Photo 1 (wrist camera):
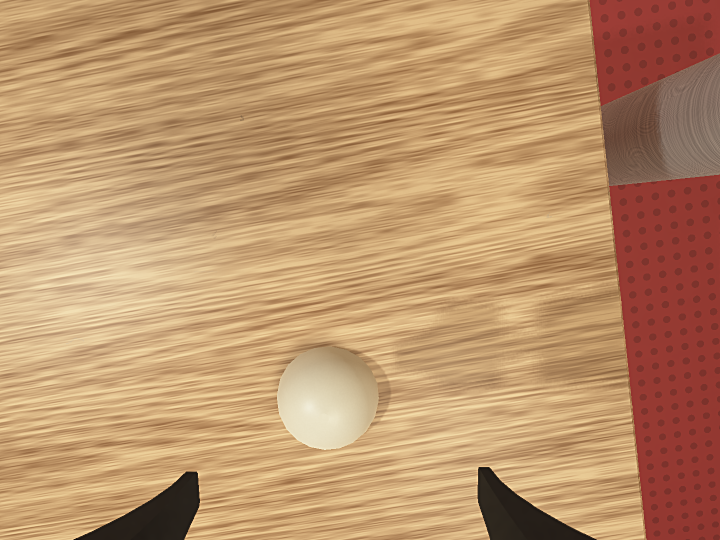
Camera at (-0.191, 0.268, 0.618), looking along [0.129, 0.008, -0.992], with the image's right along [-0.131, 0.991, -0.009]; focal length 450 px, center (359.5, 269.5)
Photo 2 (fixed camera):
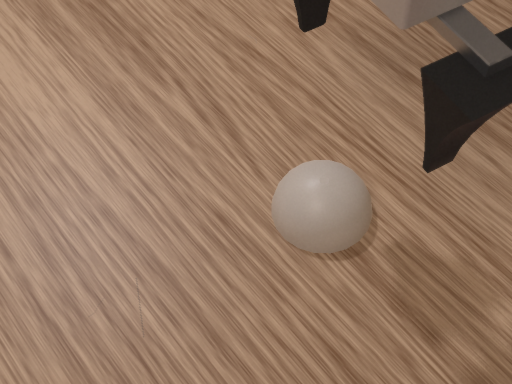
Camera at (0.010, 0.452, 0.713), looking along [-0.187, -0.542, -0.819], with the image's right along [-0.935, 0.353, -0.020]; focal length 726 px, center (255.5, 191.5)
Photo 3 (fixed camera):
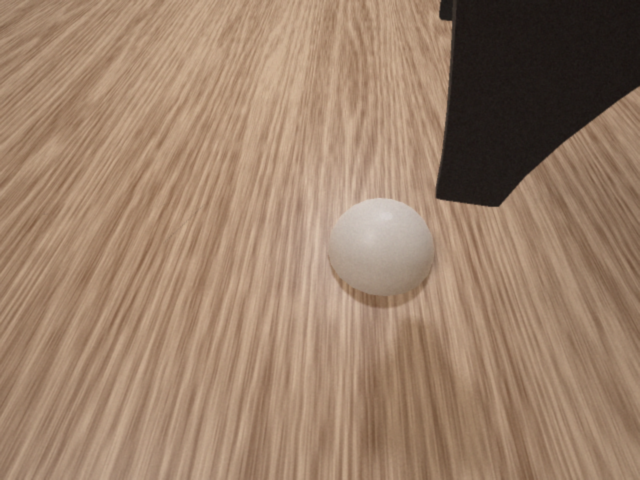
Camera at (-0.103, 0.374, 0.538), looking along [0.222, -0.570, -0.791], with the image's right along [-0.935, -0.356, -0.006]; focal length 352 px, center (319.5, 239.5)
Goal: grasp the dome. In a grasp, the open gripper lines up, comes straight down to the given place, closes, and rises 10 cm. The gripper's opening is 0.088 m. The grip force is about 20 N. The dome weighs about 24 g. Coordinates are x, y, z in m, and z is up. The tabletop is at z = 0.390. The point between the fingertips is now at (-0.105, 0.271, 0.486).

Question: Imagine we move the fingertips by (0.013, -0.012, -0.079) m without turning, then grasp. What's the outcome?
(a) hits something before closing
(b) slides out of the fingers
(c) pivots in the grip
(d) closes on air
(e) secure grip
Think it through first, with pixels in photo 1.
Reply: Open fingertips: (229, 410) and (408, 407)
Their height above the table: 0.017 m
Way in: clear.
The fingers overlap it by 0.010 m from their tips.
They meet a corner or a slope.
That's too steep for friction to hold.
Answer: b
